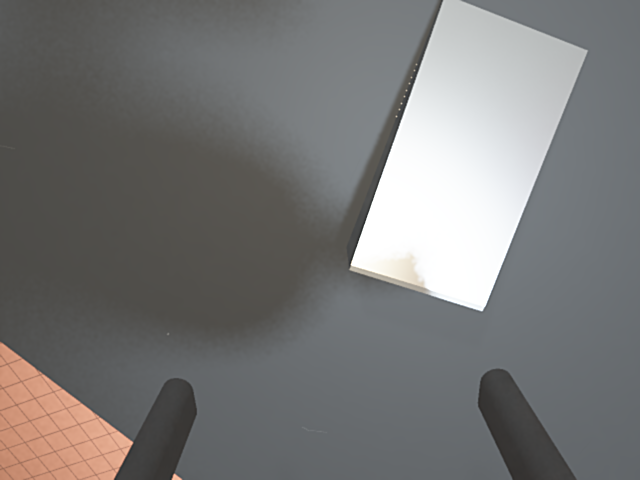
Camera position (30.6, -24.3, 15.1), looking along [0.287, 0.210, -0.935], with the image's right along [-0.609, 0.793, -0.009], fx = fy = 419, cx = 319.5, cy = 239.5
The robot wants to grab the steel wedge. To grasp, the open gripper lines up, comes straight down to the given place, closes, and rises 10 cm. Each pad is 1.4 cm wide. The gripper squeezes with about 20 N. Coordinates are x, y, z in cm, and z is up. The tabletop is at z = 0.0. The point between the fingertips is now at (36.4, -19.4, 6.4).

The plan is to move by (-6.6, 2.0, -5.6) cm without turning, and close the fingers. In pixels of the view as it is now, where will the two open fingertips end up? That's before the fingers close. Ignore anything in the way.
(390, 195) and (601, 187)

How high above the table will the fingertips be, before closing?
0.8 cm

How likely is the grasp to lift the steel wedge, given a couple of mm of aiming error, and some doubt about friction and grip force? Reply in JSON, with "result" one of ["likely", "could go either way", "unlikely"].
{"result": "unlikely"}
